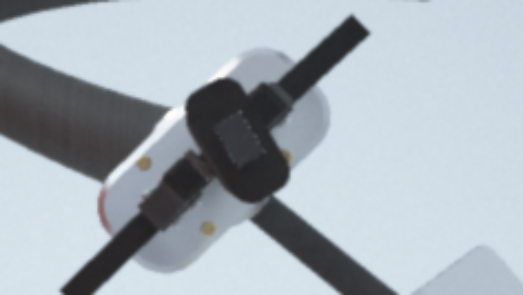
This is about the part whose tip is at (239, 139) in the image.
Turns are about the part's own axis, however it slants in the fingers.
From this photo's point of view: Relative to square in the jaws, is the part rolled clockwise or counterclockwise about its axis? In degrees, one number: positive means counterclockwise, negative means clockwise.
-13
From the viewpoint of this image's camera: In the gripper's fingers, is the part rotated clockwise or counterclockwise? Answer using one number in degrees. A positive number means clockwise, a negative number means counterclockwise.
13
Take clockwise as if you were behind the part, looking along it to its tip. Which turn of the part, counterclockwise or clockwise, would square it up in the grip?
Clockwise
